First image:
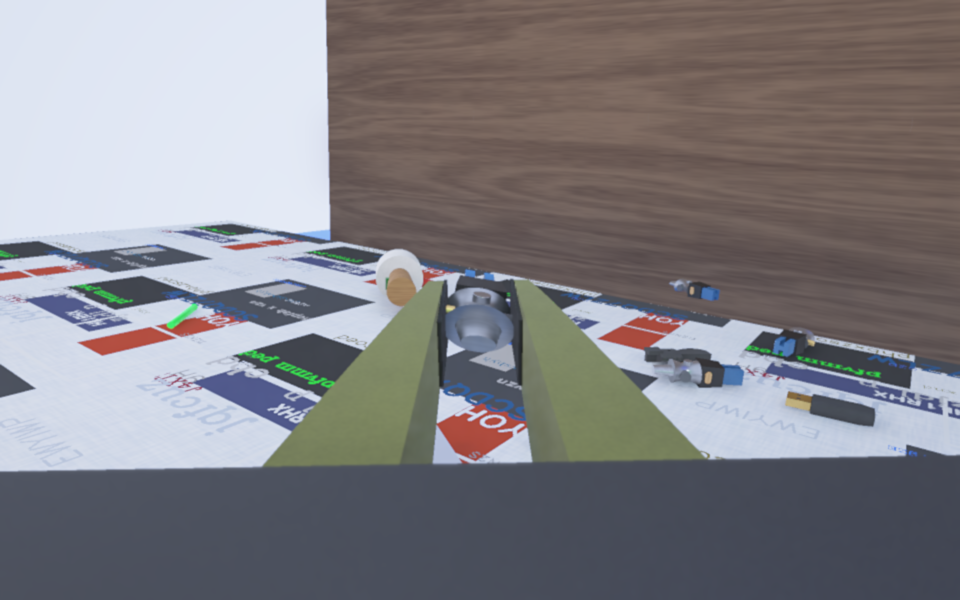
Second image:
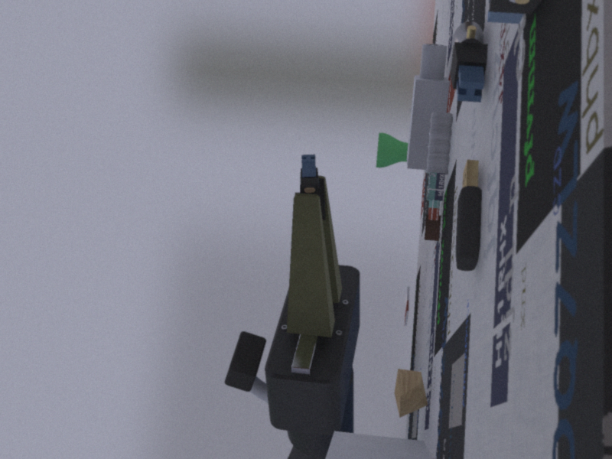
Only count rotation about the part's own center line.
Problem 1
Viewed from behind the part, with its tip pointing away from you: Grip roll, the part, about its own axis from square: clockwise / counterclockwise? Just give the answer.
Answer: Clockwise

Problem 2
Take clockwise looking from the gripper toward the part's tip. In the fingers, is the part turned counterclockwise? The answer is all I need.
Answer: No

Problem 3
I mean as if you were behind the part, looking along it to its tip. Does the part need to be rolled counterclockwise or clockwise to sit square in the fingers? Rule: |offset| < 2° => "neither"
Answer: Counterclockwise

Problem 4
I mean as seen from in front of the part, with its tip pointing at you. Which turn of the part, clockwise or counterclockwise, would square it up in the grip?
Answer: Clockwise

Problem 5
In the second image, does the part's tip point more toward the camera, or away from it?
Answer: Toward
